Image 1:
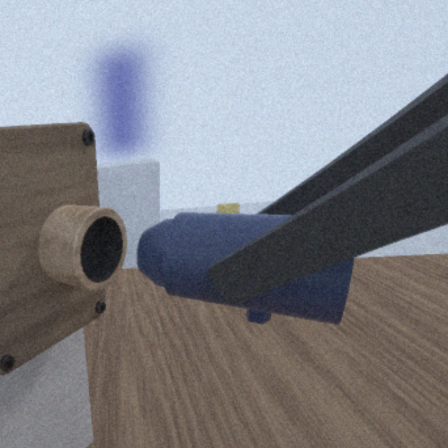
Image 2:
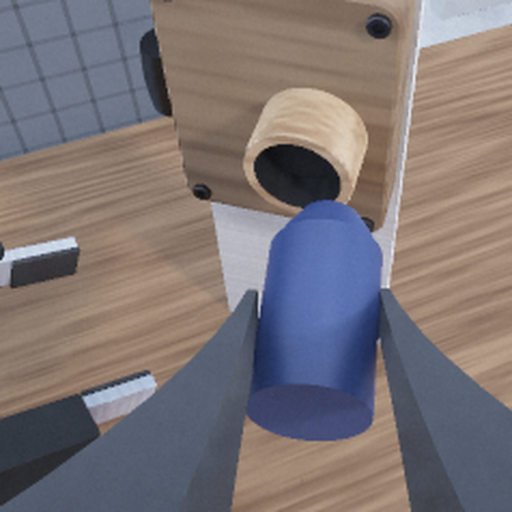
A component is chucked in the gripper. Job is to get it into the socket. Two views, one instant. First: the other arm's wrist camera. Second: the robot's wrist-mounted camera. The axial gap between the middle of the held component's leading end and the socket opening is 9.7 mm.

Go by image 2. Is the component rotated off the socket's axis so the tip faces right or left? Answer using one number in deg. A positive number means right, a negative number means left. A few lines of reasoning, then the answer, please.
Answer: Tip at (330, 220)
50 mm back along its center line: (310, 403)
If it were straight, that would be at (272, 396)
The difference has a component of 37.7 px right
At about 4.72 px/mm, that's 37.7 / 4.72 = 8.0 mm
Its tail end leans asin(8.0 / 50) = 9° that way, so its tip points left
Final answer: -9

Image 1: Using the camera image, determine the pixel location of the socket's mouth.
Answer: (102, 250)

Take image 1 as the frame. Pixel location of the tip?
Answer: (145, 251)

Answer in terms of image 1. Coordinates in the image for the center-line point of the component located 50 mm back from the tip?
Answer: (333, 270)

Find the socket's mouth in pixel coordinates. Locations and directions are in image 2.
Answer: (297, 177)

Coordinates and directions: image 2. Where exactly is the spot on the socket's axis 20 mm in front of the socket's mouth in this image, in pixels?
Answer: (274, 237)

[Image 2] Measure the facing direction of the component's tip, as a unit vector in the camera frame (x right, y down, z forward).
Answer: [0.07, -0.83, 0.55]

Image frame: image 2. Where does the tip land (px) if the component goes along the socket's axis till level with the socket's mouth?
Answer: (339, 192)

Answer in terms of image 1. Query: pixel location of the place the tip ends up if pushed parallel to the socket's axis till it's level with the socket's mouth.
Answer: (122, 247)

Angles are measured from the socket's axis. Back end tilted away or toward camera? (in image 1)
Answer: away

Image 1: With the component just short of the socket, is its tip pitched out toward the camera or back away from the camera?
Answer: Out toward the camera
